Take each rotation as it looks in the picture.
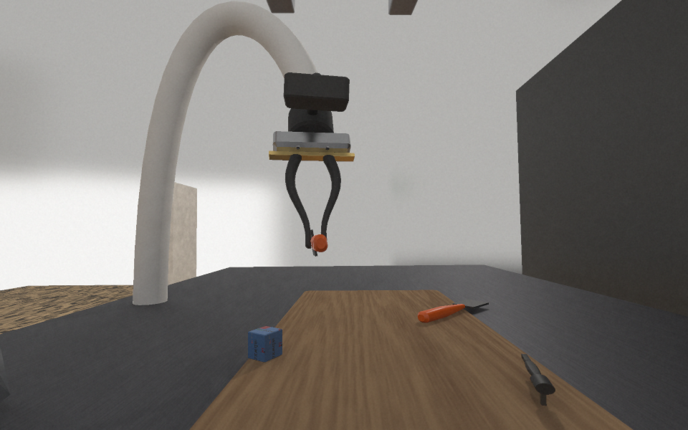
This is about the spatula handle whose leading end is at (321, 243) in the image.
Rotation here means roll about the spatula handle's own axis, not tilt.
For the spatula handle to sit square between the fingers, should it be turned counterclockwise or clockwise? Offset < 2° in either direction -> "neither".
clockwise

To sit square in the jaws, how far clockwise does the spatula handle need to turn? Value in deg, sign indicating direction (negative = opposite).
+10
